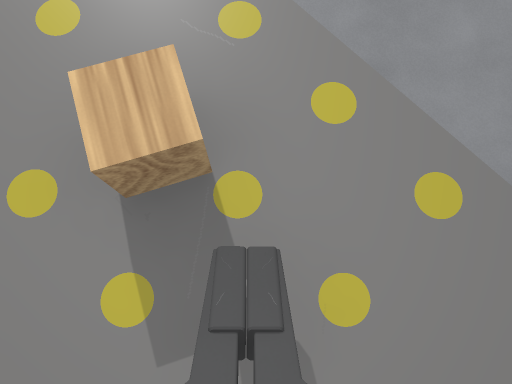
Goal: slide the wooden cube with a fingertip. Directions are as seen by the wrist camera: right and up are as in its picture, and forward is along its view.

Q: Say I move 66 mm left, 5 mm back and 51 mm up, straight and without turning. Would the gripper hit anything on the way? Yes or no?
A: Yes
